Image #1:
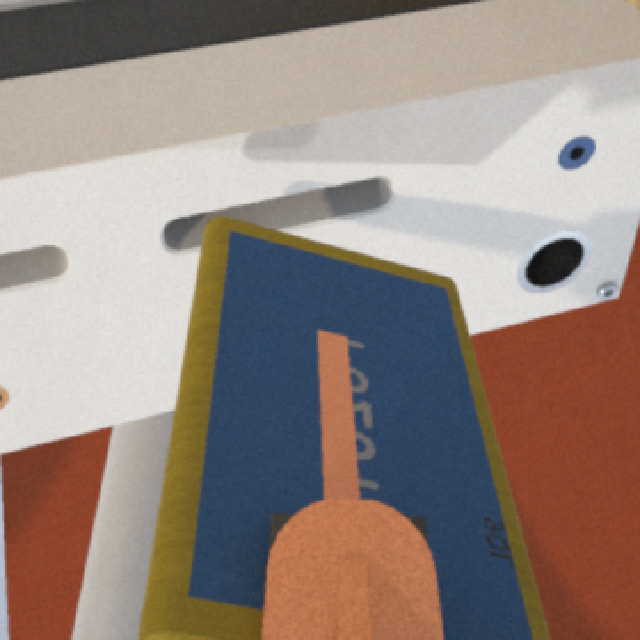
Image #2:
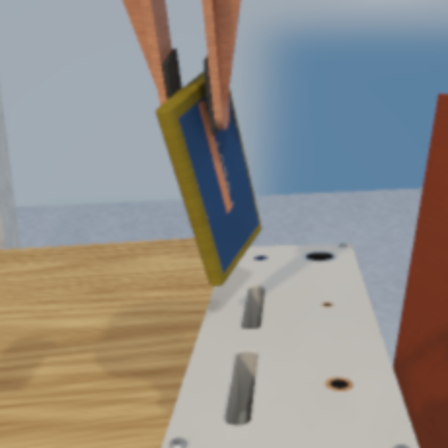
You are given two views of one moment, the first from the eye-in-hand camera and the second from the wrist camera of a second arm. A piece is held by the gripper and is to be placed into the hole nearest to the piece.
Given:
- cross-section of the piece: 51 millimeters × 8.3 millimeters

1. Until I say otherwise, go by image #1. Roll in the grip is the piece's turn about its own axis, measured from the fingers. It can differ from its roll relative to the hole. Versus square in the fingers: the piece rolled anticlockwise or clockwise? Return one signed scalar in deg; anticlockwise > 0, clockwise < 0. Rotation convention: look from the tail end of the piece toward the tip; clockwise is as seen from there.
-17
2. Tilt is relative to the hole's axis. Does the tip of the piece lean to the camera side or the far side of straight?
It leans to the far side, by 12°.
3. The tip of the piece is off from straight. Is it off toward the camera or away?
away
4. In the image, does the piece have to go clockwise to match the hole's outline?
No.
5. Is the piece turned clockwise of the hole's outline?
Yes.
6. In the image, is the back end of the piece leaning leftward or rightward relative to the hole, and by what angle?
Leftward, 12°
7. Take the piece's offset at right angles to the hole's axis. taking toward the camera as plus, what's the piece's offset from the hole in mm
+6 mm
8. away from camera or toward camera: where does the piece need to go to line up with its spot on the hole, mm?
away from camera, 6 mm
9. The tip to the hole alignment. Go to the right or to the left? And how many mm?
Left, 6 mm
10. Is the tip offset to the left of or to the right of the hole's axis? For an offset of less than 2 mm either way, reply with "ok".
Right
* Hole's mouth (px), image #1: [282, 215]
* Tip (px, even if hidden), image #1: [332, 262]
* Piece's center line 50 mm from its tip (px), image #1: [345, 459]
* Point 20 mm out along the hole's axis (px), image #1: [307, 275]
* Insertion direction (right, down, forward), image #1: [-0.29, -0.61, 0.74]
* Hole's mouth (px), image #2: [253, 305]
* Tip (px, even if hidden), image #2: [237, 255]
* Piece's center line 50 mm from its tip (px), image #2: [212, 162]
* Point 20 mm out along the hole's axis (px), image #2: [252, 268]
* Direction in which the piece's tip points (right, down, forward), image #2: [0.26, 0.78, 0.57]
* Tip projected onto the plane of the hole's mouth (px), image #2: [239, 302]
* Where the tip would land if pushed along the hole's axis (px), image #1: [297, 185]
